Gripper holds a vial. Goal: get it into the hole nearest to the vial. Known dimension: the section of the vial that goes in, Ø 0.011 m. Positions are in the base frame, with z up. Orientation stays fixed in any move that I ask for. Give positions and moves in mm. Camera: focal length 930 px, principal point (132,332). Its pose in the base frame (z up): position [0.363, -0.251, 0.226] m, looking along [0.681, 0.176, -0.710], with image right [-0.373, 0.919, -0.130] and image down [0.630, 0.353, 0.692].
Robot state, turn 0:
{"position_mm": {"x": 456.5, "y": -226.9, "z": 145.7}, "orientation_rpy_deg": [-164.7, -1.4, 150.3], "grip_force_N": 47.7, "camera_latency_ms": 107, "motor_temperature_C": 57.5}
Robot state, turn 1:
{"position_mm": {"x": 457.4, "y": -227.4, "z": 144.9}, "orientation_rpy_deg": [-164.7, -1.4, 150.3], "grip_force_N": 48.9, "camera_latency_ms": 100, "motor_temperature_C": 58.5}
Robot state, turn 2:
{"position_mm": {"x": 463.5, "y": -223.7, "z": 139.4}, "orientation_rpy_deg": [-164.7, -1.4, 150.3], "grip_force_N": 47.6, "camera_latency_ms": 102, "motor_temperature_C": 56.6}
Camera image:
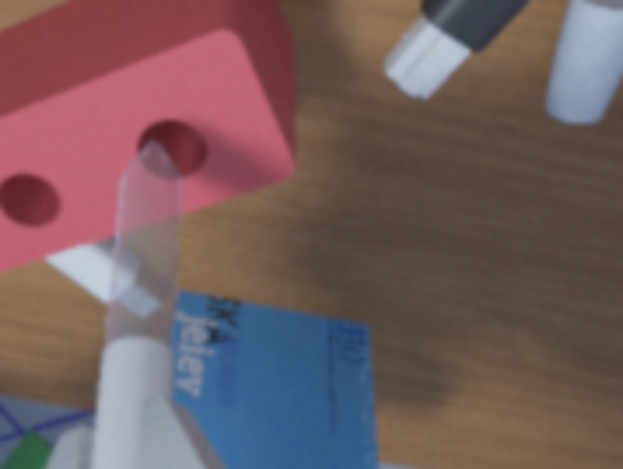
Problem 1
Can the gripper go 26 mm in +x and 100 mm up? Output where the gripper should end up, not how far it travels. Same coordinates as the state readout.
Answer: {"x": 489.5, "y": -223.7, "z": 239.4}
